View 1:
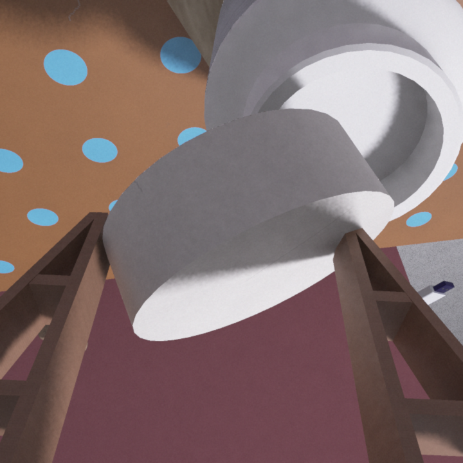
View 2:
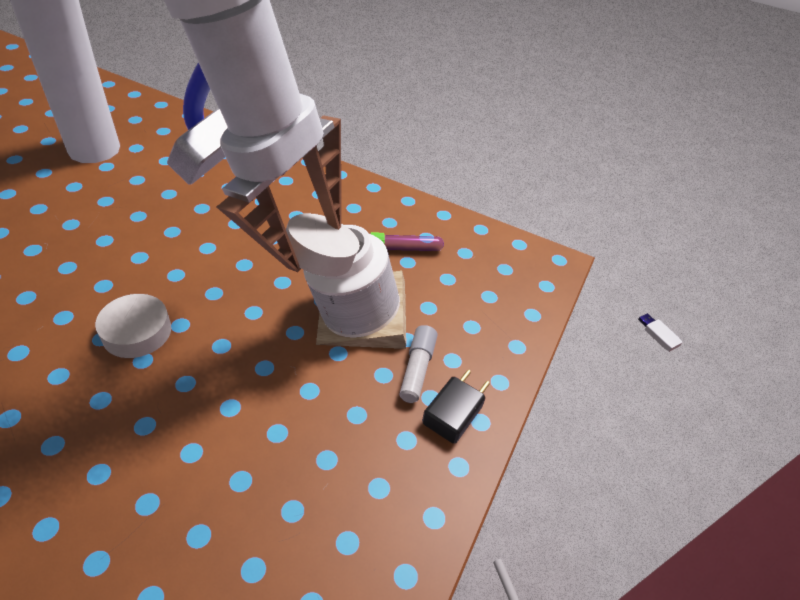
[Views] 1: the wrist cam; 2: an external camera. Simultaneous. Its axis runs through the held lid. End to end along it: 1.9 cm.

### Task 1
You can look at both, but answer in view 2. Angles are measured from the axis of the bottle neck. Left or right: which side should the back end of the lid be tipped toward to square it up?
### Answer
Left
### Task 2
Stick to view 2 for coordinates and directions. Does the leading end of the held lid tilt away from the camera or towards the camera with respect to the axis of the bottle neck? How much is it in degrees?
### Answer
Towards, 1.6°
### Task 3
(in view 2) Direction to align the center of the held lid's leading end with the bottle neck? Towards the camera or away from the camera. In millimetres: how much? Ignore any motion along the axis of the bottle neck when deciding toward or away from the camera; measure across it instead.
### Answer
Away, 21 mm
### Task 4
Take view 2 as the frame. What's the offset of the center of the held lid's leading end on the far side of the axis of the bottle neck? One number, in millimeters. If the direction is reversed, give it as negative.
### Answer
-21
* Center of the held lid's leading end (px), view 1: x=230, y=203
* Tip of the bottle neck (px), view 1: x=349, y=155
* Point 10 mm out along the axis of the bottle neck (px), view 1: x=356, y=179
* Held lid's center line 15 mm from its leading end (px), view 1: x=259, y=260
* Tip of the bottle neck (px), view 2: x=339, y=244
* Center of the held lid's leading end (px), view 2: x=317, y=254
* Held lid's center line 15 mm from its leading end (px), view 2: x=322, y=238
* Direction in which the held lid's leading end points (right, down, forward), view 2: [-0.37, 0.76, 0.54]
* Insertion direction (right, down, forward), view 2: [0.18, 0.66, 0.73]
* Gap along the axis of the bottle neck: 16 mm
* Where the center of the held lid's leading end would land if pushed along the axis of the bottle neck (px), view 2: x=322, y=268
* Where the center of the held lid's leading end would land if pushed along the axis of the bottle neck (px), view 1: x=232, y=162
